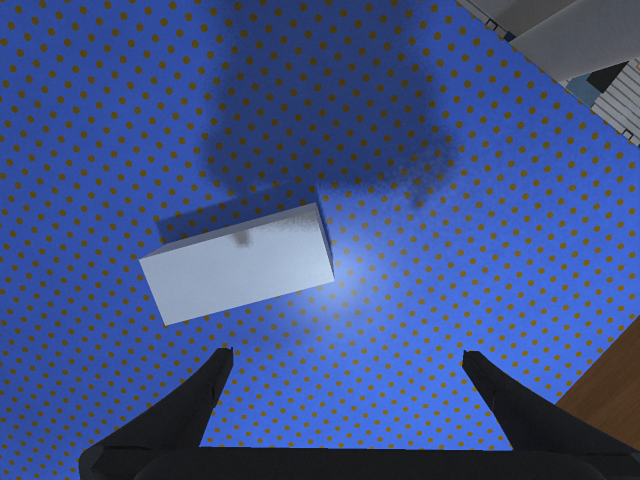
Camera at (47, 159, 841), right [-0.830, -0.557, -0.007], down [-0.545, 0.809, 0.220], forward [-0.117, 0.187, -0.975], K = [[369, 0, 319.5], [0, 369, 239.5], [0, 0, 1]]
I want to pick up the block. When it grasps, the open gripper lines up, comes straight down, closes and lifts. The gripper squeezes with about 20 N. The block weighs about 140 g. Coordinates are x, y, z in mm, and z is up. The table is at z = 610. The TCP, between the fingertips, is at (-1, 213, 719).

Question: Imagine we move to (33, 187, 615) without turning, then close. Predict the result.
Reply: It slips out as the fingers close.
